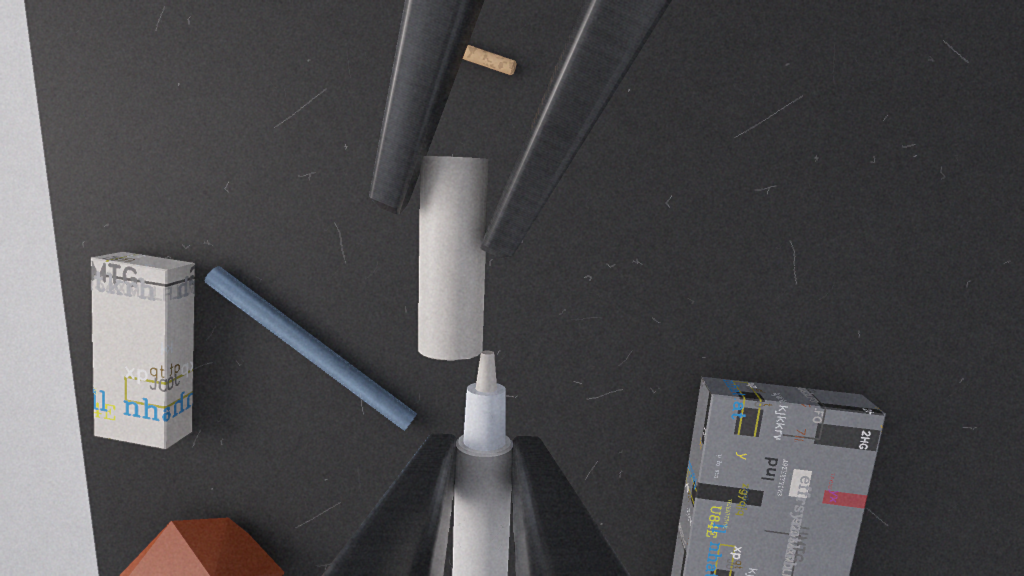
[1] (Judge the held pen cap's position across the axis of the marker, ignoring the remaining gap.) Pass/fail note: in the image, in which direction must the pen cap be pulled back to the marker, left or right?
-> Right

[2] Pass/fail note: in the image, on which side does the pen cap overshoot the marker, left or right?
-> Left

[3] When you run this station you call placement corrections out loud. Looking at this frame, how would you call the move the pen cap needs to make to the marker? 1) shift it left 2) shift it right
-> 2
